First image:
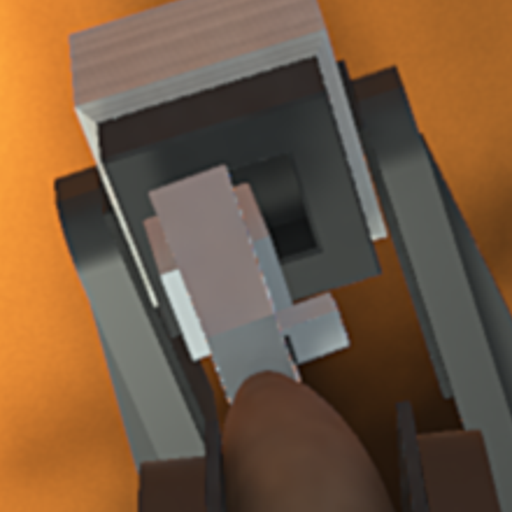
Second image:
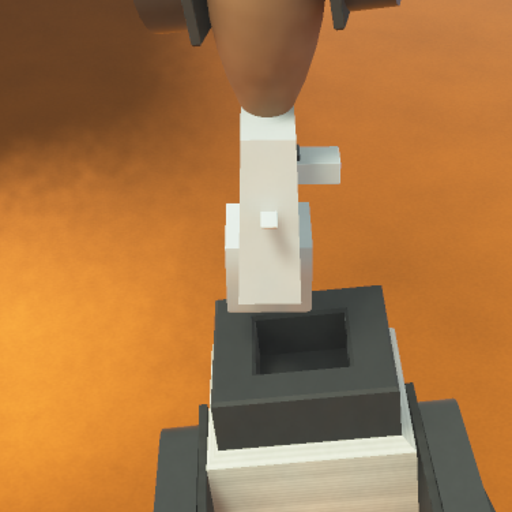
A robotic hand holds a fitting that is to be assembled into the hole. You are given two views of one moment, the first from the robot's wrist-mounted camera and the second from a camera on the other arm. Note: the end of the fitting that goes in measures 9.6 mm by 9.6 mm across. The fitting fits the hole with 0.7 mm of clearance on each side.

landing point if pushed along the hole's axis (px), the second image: (273, 328)
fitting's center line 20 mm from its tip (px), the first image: (259, 378)
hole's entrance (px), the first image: (246, 221)
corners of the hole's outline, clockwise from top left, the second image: (255, 317), (344, 309), (350, 364), (255, 372)
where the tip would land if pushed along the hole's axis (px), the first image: (204, 206)
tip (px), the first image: (210, 241)

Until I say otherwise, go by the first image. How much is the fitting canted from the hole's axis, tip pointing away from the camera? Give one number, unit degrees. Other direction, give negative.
-1

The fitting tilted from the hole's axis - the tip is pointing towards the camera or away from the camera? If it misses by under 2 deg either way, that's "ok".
ok
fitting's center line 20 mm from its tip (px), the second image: (267, 135)
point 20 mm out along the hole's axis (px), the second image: (285, 191)

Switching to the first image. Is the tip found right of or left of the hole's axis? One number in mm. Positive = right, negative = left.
-4

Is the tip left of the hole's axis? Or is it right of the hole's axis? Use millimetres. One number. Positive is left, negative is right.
4
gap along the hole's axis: 6 mm
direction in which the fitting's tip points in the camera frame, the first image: [-0.23, -0.57, 0.79]

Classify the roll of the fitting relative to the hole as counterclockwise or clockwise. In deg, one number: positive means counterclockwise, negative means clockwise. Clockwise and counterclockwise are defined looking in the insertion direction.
0

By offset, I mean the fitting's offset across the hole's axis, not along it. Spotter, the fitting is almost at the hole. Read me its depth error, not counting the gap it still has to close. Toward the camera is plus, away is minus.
+2 mm

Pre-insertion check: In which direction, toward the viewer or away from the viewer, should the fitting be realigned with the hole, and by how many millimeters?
Away from the viewer, 2 mm
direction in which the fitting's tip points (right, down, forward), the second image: [0.01, 0.79, 0.61]

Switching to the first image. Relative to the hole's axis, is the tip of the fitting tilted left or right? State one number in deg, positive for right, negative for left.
-6

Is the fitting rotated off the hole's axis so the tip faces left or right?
left
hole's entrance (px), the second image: (301, 340)
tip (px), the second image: (268, 289)

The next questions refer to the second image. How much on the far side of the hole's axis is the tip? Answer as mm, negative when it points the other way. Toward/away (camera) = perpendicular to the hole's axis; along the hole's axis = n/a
3

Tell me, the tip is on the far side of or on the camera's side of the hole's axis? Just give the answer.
far side
